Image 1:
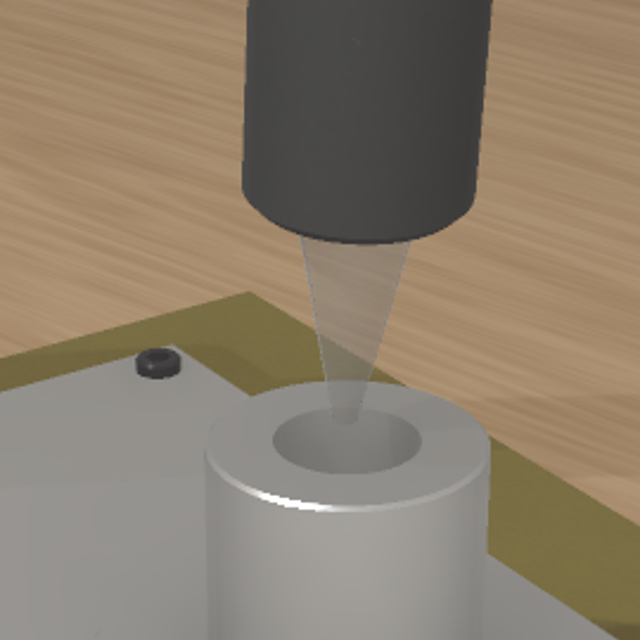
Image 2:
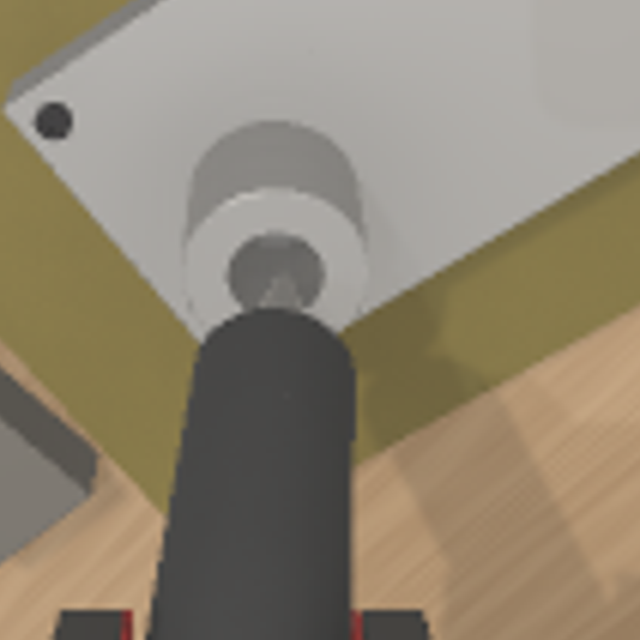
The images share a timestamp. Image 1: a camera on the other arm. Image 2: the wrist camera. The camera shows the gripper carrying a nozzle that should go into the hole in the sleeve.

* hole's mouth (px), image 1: [347, 440]
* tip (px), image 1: [344, 419]
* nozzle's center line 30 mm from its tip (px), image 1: [362, 113]
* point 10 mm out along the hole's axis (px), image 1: [348, 340]
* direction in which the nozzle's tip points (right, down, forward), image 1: [-0.01, 0.84, 0.54]
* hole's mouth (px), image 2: [276, 276]
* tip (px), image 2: [283, 280]
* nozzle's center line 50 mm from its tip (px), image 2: [260, 518]
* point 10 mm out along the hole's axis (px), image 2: [276, 312]
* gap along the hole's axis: 1.6 mm
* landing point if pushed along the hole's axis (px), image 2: [283, 274]
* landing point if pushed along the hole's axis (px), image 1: [344, 434]
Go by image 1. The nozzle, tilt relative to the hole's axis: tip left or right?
left
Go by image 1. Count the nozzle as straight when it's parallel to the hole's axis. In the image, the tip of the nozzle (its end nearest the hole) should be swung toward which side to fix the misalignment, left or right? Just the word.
right
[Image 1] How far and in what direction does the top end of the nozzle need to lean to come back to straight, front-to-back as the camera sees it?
3.6° away from the camera
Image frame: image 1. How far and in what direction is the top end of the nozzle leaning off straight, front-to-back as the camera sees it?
3.6° toward the camera
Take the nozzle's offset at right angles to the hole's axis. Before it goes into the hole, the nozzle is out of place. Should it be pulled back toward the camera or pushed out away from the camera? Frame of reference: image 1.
Pulled back
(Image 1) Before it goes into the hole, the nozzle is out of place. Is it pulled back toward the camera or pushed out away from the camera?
Pushed out
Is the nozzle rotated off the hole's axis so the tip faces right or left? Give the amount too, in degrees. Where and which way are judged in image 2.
right, 3.7°
